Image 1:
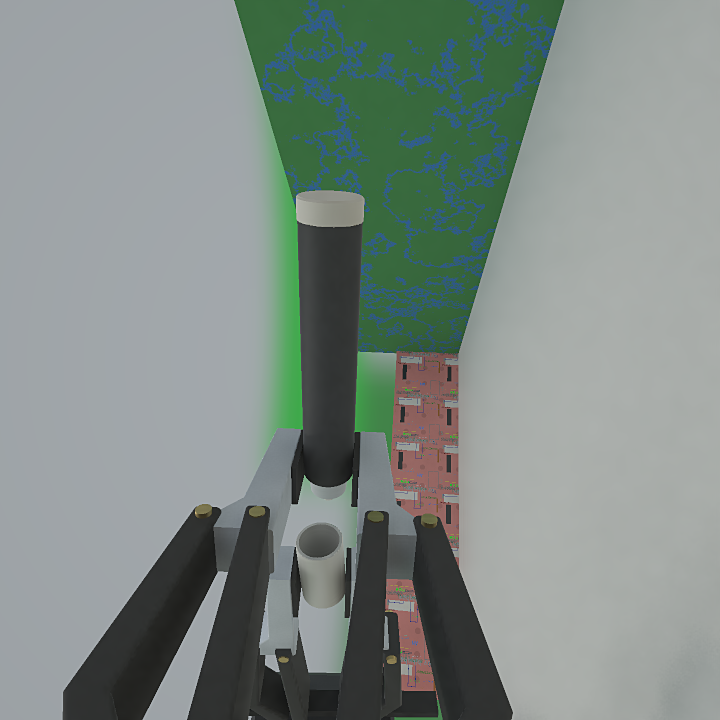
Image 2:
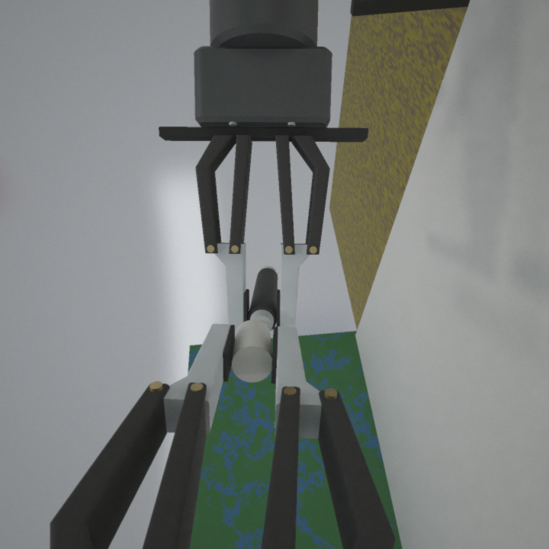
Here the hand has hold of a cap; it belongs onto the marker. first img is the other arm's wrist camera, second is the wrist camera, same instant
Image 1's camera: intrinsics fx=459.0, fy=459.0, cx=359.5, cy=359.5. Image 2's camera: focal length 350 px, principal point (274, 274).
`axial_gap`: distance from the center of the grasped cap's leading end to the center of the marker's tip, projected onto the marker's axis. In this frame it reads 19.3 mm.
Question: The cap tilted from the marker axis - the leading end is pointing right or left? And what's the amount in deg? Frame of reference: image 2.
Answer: 4° left

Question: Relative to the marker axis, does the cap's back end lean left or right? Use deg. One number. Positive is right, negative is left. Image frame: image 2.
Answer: 4

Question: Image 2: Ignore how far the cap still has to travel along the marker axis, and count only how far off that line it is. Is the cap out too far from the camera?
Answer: No

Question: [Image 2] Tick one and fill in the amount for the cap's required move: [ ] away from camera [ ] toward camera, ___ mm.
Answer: Away from camera, 5 mm
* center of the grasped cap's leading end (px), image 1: (319, 540)
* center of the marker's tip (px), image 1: (328, 496)
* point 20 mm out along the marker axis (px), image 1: (328, 531)
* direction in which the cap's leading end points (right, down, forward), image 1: [-0.03, -0.88, -0.47]
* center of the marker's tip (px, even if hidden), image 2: (260, 329)
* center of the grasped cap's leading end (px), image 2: (252, 335)
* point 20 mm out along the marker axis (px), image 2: (258, 345)
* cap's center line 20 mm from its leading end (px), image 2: (252, 353)
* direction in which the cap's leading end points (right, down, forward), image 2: [-0.05, -0.29, 0.96]
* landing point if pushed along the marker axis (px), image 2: (255, 321)
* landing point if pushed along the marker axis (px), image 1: (318, 506)

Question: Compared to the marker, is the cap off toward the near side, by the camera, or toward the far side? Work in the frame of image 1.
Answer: Toward the near side, 5 mm.

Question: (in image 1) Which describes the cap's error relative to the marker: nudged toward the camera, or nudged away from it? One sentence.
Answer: It's nudged toward the camera.

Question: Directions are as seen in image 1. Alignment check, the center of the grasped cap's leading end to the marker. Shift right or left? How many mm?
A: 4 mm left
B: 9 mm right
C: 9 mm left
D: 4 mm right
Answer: D

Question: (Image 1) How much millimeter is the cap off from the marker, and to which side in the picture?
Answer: 4 mm to the left
